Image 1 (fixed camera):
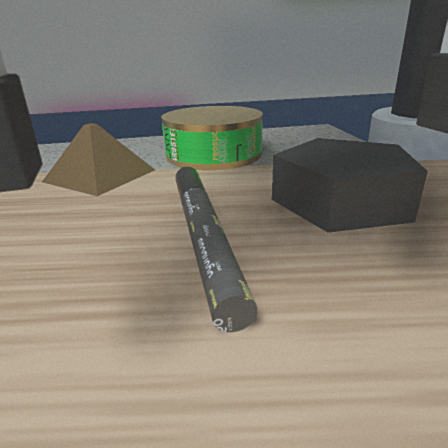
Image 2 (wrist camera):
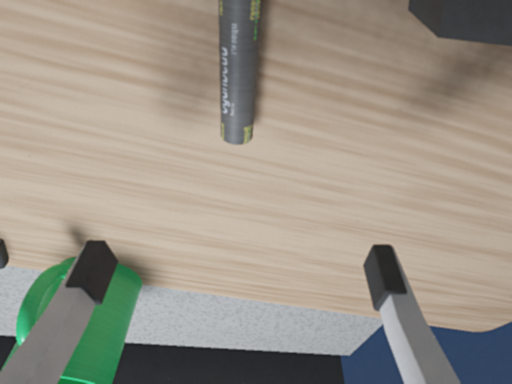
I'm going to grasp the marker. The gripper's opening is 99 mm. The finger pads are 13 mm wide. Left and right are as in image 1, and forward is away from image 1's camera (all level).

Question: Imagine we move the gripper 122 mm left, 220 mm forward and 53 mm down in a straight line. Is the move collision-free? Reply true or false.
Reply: false
